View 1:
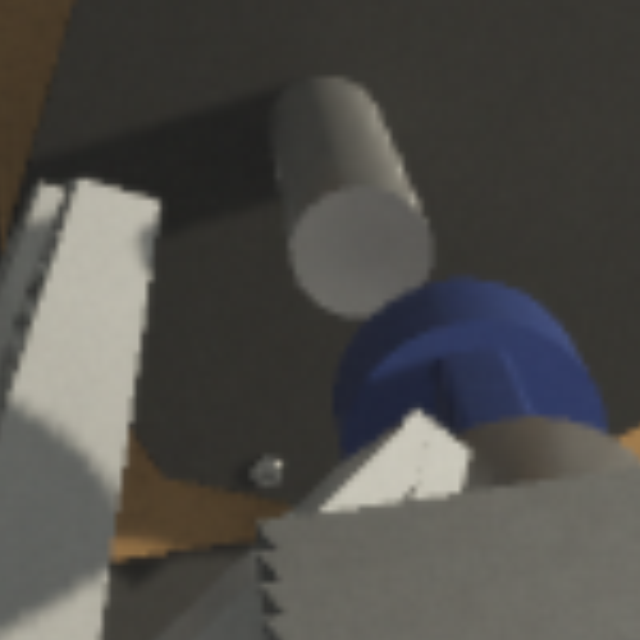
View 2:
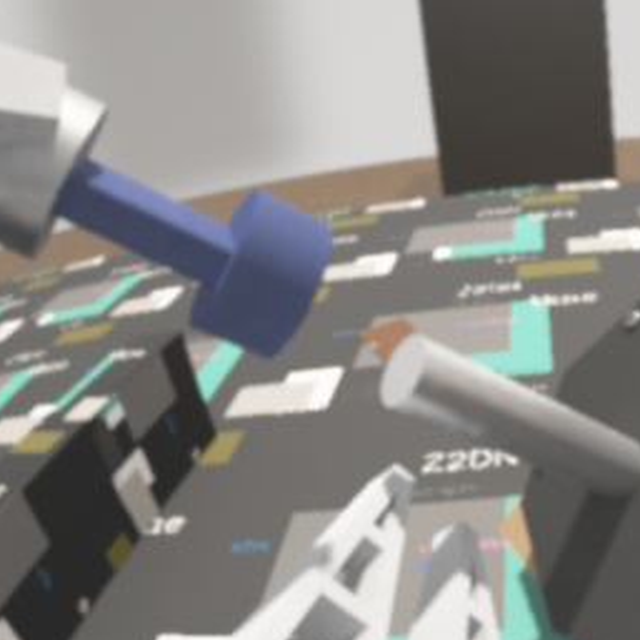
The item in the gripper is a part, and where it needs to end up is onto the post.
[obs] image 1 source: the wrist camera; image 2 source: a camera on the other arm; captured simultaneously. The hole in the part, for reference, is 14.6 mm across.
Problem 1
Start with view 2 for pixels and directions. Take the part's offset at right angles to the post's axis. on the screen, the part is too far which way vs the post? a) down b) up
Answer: b

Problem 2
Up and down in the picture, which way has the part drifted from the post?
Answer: Up

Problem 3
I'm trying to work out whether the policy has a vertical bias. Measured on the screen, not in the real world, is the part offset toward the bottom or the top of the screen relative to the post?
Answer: Top

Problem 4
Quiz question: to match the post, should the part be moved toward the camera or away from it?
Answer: Away from it

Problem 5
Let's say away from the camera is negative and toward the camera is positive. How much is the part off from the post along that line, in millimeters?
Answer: +8.3 mm

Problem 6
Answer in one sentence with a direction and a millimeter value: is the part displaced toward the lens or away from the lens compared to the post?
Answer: It is displaced 8.3 mm toward the lens.
